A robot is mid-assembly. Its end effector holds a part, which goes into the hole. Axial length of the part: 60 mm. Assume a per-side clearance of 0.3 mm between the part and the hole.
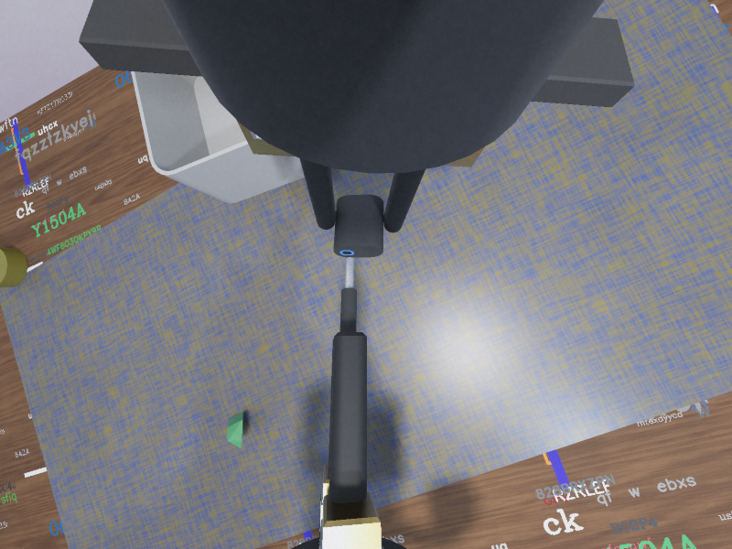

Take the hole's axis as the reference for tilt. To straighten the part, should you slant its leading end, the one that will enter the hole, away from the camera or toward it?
toward
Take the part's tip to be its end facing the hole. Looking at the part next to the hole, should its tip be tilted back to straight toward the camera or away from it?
Its tip should be tilted back toward the camera.
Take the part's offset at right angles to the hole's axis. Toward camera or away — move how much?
5.2 mm toward the camera.
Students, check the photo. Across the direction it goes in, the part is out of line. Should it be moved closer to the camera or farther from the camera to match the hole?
Closer
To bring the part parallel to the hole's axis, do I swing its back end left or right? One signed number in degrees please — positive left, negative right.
1.1
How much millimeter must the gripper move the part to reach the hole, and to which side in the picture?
1.6 mm to the left
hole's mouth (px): (347, 252)
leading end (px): (350, 258)
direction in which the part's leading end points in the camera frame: [-0.01, -0.88, 0.47]
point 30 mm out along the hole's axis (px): (343, 314)
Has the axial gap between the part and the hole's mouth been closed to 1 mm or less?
yes
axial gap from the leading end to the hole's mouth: 0.8 mm
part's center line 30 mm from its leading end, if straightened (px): (347, 318)
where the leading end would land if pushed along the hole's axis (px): (350, 256)
